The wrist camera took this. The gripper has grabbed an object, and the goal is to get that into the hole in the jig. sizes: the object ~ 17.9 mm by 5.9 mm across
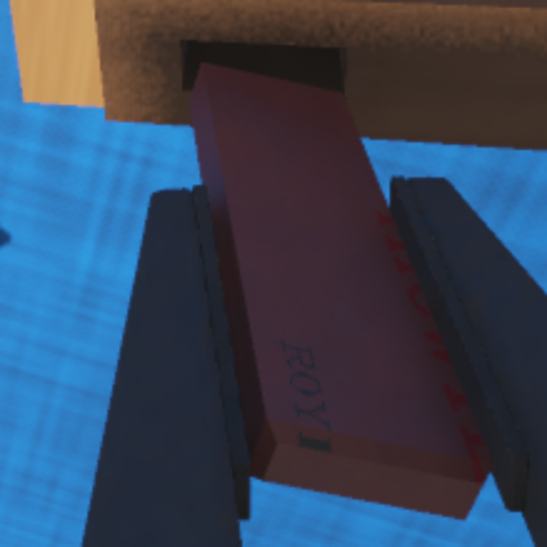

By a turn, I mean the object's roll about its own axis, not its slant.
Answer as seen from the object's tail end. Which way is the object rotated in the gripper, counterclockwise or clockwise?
clockwise
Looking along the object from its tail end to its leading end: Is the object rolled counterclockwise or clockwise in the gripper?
clockwise
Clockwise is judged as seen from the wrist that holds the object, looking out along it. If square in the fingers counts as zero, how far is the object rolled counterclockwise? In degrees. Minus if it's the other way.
-18
